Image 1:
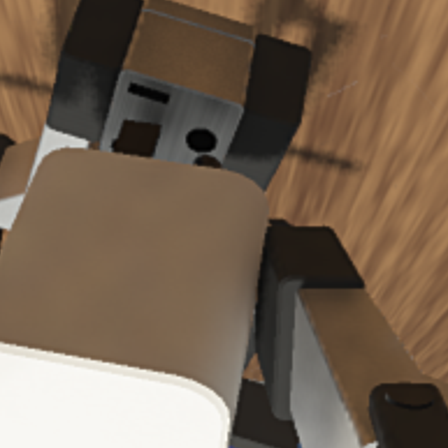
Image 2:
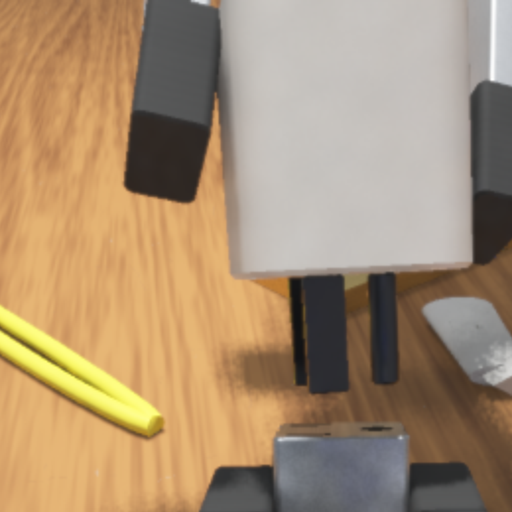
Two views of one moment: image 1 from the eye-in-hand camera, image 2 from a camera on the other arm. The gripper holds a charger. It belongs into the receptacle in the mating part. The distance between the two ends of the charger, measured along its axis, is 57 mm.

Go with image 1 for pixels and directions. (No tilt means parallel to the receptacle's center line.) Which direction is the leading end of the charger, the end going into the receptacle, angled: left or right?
right

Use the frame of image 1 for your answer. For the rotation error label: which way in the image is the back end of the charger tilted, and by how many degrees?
Left, 2°

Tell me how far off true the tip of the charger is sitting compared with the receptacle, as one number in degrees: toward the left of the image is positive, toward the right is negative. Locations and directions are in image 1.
-2°

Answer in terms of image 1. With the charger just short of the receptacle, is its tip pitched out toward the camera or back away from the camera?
Out toward the camera

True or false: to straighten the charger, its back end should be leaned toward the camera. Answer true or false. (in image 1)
true

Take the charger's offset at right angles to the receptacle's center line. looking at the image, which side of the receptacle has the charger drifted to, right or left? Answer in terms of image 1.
right

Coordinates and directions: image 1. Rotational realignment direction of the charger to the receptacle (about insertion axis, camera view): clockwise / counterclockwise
clockwise

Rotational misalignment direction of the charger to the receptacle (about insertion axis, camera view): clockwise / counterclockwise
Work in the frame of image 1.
counterclockwise

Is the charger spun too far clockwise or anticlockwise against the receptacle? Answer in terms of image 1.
anticlockwise
